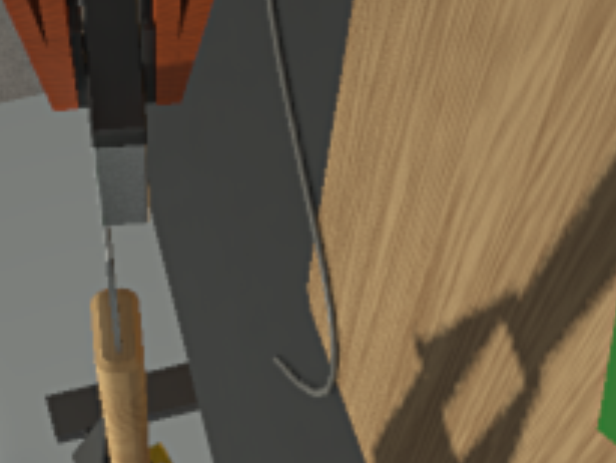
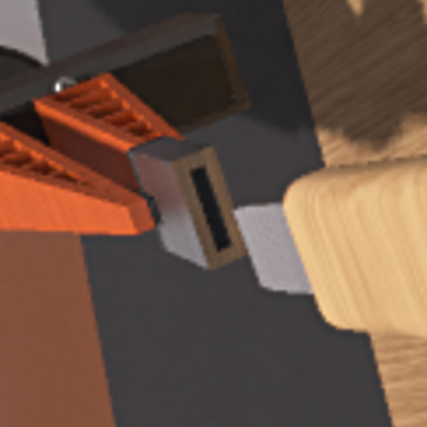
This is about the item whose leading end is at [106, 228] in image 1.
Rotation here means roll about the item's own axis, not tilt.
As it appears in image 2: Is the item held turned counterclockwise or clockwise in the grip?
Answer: Counterclockwise

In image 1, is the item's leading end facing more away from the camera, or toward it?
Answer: Toward

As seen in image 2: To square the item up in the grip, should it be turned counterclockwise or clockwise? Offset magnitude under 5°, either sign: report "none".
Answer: Clockwise
